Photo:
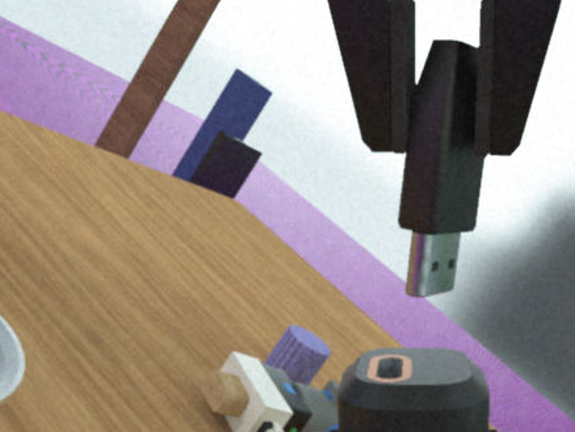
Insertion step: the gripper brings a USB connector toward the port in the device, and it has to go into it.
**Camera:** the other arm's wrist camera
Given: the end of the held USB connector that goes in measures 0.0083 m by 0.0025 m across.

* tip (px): (429, 292)
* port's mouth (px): (390, 368)
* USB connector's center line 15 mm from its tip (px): (446, 154)
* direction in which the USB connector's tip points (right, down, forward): [-0.11, 0.96, 0.25]
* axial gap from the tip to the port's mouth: 9 mm
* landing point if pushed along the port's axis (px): (429, 371)
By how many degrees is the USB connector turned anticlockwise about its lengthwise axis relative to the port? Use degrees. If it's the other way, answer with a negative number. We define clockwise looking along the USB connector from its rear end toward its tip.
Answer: -32
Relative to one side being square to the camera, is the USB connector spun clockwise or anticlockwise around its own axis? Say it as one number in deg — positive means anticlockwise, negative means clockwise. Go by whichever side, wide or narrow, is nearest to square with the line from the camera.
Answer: -29
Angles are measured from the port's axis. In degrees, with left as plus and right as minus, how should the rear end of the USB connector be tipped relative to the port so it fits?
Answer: +7°
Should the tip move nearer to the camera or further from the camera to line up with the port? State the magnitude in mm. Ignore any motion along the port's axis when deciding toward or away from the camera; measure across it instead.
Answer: 1 mm further
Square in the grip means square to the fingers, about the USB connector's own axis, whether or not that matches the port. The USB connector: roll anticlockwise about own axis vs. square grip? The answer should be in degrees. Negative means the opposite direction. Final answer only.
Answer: -23
